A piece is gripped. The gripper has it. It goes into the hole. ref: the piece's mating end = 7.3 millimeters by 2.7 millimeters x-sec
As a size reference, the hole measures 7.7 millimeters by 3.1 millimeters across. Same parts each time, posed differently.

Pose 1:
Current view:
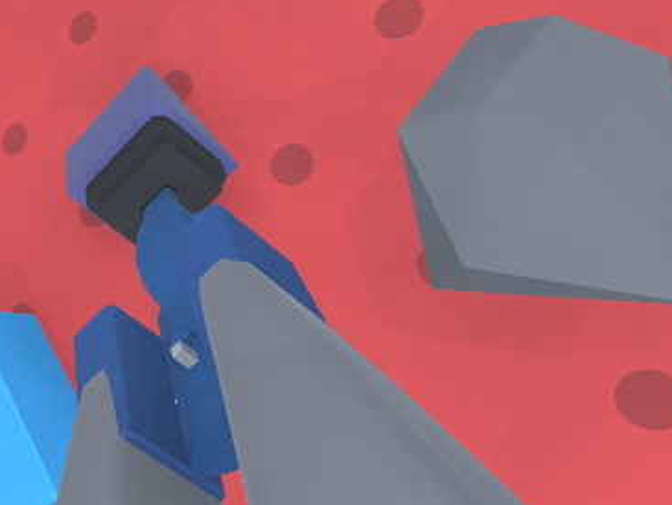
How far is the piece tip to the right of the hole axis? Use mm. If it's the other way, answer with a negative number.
-0.1
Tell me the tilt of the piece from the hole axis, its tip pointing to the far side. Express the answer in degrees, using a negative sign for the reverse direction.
0

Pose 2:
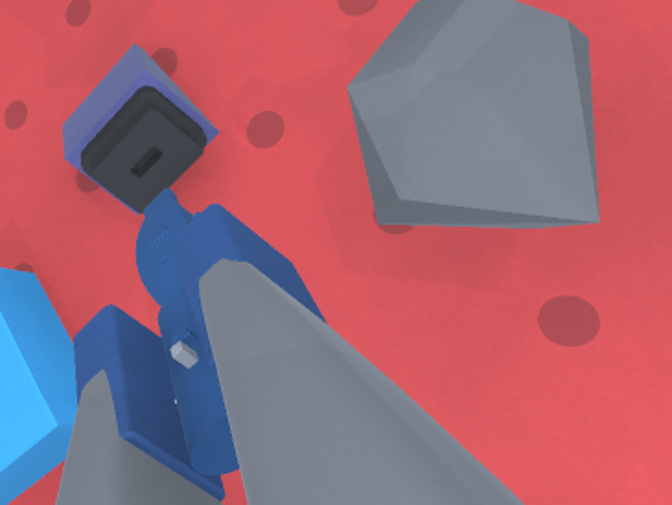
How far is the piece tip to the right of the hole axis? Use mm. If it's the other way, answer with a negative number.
0.0
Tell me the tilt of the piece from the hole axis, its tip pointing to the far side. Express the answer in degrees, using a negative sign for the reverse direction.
0

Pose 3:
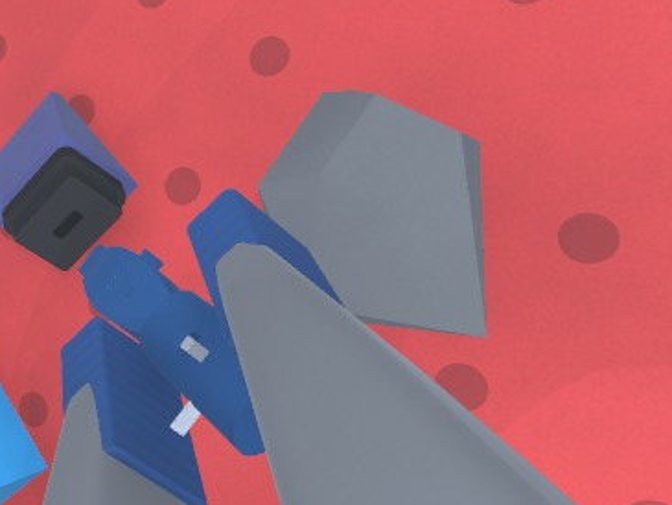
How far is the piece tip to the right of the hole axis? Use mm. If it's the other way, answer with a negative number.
3.2
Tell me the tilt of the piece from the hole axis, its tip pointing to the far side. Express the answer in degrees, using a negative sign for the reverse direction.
15

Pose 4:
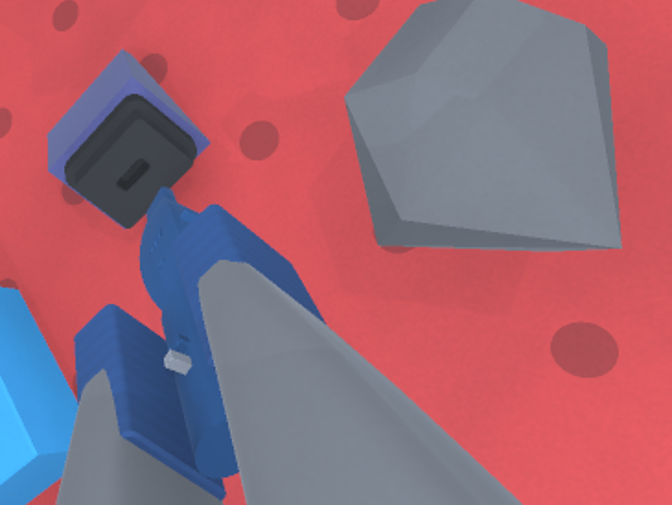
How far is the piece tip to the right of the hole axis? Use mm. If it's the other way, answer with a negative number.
3.5
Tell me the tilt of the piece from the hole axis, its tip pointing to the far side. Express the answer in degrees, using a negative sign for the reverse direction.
0

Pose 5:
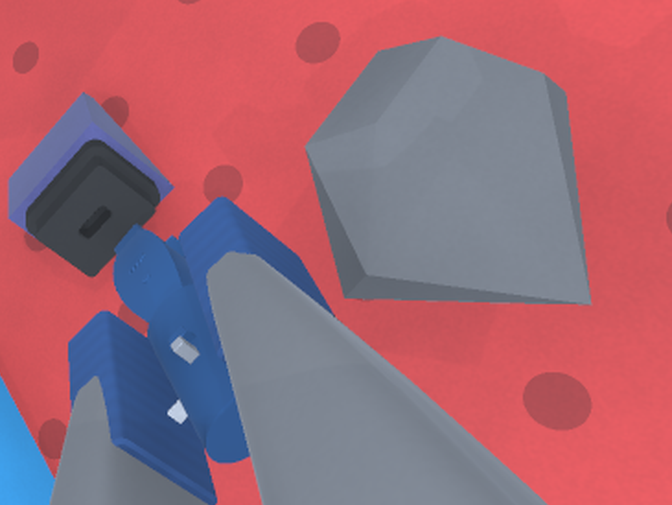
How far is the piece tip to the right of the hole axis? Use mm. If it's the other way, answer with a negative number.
5.8
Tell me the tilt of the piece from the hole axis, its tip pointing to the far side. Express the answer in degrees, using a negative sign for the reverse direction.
5
